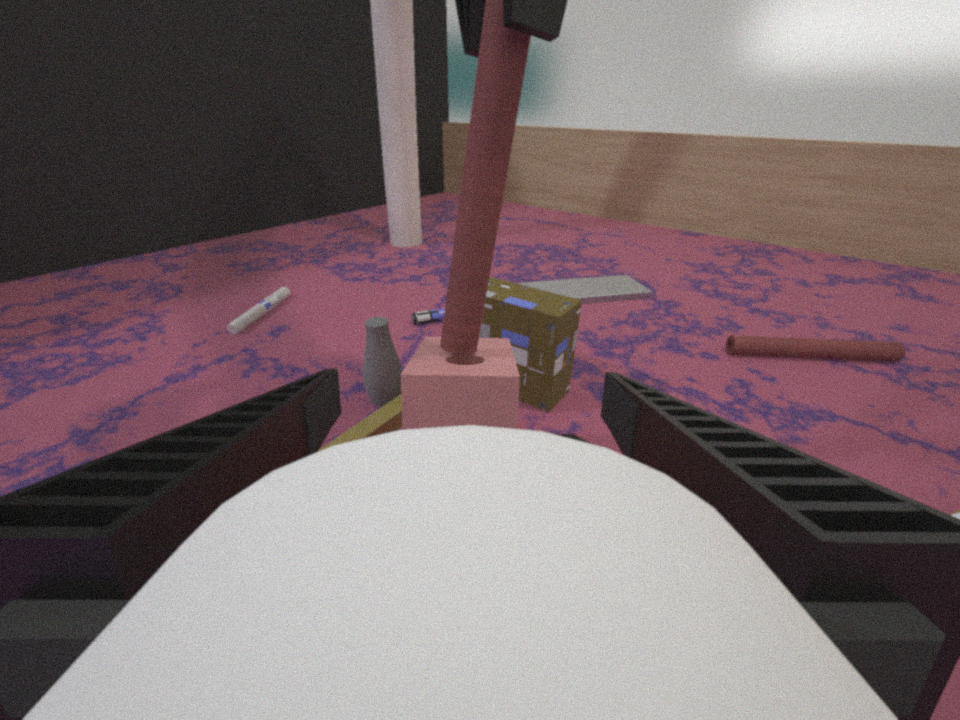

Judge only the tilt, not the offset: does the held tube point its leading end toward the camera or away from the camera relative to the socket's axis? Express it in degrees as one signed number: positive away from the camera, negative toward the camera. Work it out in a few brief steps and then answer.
If it were straight, the held tube would be seen about 77° from end-on
It's seen about 67° from end-on
Its rear end leans 77 - 67 = 10° toward the camera, so its leading end points away from the camera
Final answer: 10
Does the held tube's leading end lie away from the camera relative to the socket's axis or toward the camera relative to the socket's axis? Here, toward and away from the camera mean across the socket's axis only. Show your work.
Leading end at (458, 347), socket at (465, 359)
Gap along the axis ≈ 2.9 mm
Pushed straight in, it lands at (458, 354)
Its miss has a component of 5.6 px away from the camera
Scale that way ≈ 0.61 px/mm
Offset = 5.6 / 0.61 = 9.2 mm
Final answer: away
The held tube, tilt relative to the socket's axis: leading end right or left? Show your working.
Leading end at (458, 347)
50 mm back along its center line: (477, 221)
If it were straight, that would be at (459, 218)
The difference has a component of 18.5 px right
At about 2.7 px/mm, that's 18.5 / 2.7 = 6.9 mm
Its rear end leans asin(6.9 / 50) = 8° that way, so its leading end points left
Final answer: left
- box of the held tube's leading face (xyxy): [440, 339, 476, 355]
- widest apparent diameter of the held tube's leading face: 37 px
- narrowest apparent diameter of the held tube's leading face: 14 px
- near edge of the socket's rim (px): (465, 365)
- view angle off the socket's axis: 76°
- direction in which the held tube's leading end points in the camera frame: [-0.16, 0.90, 0.40]
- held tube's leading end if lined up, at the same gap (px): (465, 352)
